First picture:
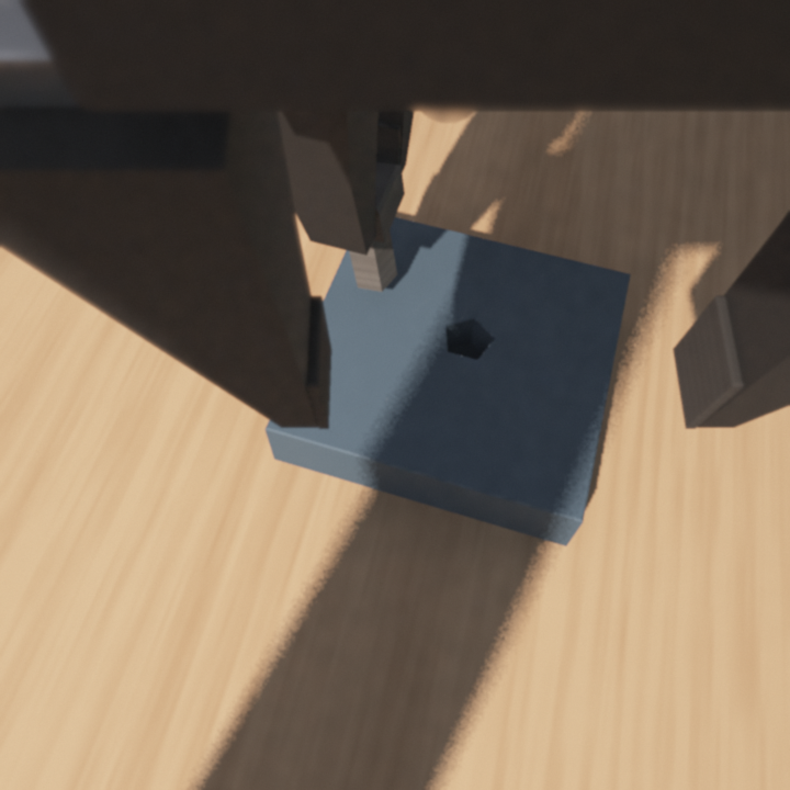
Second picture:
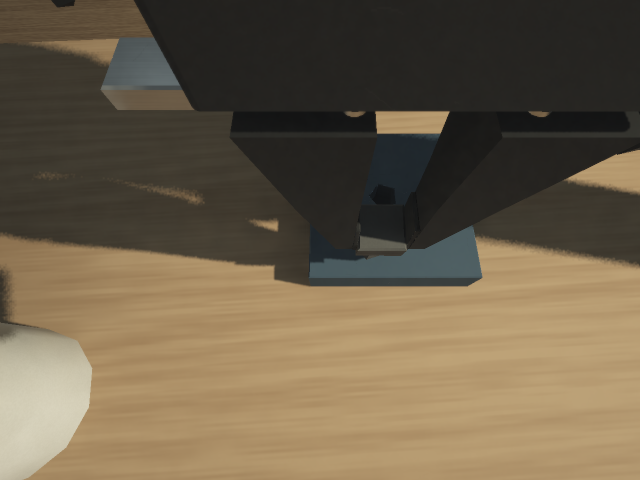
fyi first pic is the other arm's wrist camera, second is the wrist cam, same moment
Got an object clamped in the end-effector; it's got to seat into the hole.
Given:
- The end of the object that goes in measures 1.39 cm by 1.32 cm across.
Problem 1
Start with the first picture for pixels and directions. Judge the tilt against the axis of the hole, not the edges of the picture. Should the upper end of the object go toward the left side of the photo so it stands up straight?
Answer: No
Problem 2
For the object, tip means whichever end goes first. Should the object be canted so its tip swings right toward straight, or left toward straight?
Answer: Left
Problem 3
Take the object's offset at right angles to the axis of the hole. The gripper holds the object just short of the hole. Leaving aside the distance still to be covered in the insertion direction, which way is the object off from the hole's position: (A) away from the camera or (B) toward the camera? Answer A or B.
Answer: A
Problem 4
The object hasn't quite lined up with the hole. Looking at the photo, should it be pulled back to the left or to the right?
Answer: It should be pulled back to the right.
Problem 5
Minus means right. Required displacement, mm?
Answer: -32.2 mm
